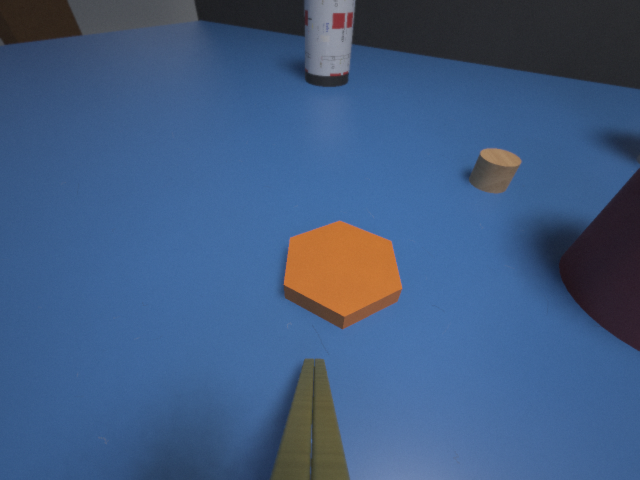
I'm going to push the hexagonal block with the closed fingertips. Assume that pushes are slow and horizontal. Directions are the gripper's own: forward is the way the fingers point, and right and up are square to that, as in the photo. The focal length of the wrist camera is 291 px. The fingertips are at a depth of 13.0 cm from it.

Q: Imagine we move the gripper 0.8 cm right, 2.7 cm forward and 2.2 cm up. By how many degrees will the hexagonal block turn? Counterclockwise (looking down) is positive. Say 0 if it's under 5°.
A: 0
